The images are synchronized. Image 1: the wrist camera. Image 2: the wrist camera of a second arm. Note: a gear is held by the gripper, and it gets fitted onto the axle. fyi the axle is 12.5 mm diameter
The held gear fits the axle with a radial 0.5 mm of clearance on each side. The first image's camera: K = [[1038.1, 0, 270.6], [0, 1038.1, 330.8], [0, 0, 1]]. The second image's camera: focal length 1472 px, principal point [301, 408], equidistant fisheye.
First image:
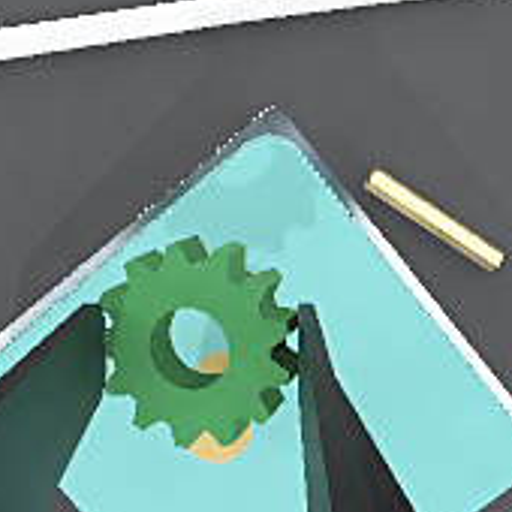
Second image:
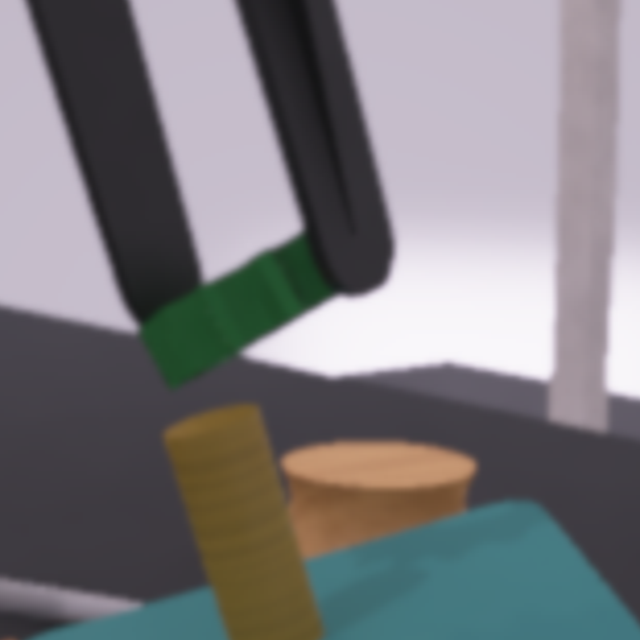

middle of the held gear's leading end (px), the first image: [207, 335]
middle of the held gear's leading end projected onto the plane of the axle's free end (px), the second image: [291, 375]
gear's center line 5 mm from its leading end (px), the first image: [197, 342]
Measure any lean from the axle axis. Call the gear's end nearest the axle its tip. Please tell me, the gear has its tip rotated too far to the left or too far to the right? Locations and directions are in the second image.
Too far to the right.
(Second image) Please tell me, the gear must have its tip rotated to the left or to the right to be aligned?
To the left.
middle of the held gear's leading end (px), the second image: [278, 329]
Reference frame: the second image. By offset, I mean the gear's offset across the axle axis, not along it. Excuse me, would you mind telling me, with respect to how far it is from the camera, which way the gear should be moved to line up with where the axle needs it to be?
Nearer the camera
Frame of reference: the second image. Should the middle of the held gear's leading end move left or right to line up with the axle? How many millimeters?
left, 12 mm
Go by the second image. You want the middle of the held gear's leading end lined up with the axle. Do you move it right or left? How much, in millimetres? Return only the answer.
left, 12 mm
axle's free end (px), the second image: [210, 420]
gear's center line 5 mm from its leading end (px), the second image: [260, 297]
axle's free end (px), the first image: [215, 429]
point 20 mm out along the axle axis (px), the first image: [208, 470]
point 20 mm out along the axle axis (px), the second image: [164, 269]
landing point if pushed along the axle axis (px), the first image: [210, 326]
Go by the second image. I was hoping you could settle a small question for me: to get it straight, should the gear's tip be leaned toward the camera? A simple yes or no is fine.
No
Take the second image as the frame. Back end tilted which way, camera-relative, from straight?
Away from the camera.
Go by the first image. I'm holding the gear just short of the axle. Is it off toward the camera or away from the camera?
It's off toward the camera.
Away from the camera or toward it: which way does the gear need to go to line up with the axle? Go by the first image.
away
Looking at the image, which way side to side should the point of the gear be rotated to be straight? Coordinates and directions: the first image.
Left
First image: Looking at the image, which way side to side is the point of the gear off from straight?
Right
